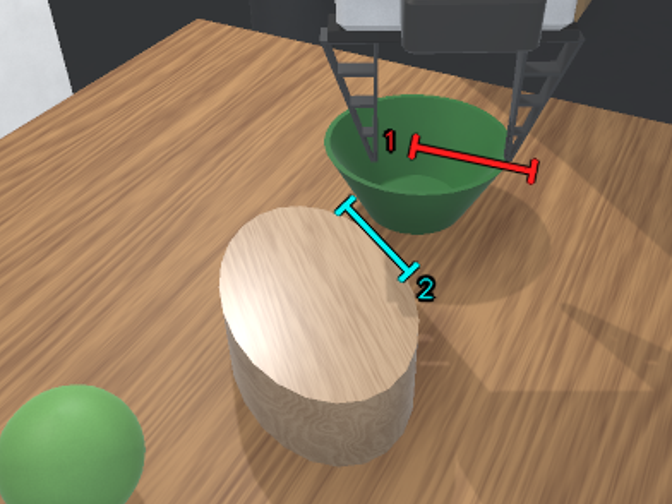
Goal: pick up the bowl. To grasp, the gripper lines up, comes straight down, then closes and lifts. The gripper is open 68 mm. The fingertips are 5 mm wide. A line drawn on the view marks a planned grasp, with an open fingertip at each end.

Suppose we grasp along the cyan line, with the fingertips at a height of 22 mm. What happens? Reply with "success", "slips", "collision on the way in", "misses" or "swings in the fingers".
collision on the way in
